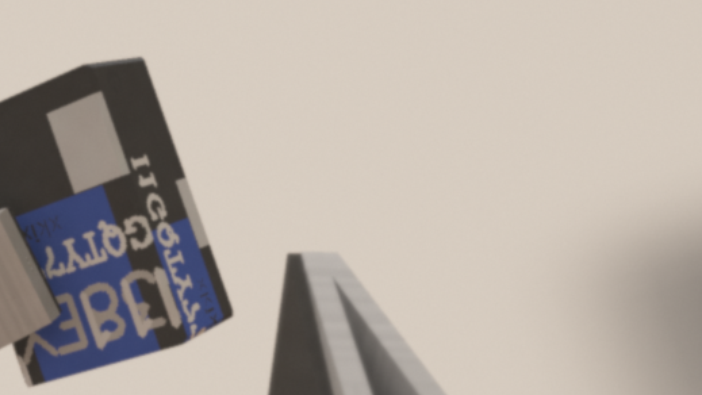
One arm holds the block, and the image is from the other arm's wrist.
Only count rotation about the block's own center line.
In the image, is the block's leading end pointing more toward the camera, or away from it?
toward
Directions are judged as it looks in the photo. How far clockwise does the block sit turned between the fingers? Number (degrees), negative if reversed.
12
